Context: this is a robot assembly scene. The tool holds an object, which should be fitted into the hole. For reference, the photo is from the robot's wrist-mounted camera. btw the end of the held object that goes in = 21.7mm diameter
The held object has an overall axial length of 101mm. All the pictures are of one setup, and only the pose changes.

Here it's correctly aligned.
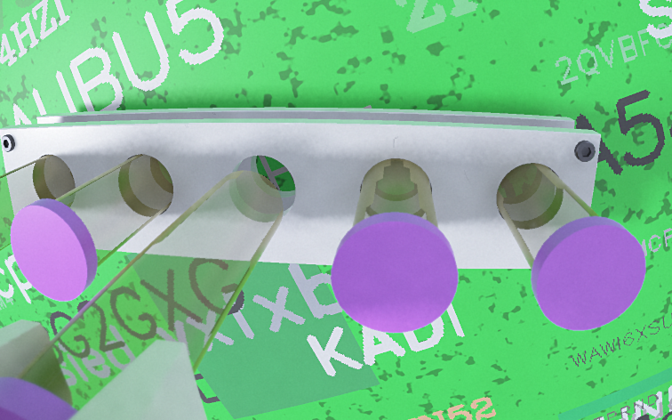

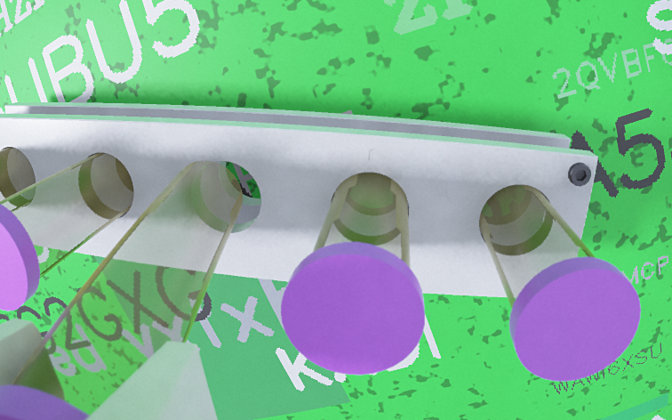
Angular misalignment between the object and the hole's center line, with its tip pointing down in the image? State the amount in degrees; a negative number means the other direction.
-2

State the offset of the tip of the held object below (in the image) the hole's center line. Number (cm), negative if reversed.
-0.14
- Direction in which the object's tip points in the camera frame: [-0.13, -0.35, 0.93]
